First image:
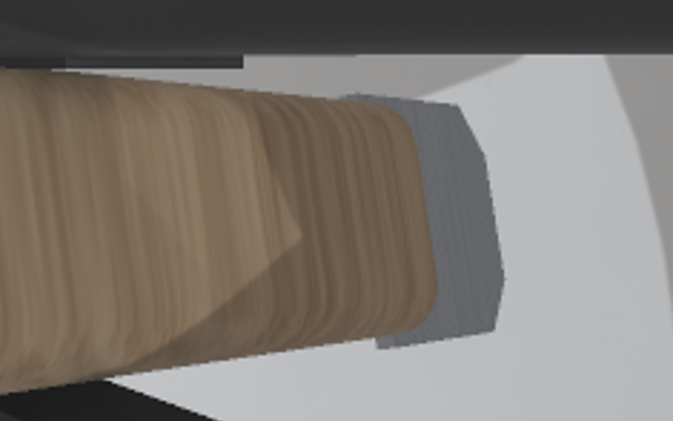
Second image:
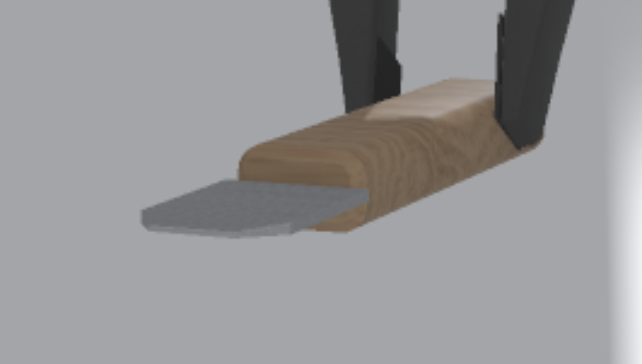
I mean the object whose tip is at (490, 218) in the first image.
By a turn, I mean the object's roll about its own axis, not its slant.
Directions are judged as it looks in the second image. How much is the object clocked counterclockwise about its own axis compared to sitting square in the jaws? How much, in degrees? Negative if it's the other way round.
-10
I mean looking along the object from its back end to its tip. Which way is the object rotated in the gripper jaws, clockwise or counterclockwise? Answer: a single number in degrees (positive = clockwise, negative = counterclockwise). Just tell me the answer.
-10
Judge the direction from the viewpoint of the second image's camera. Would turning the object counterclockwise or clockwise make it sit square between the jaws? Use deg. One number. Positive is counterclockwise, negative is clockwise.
+10
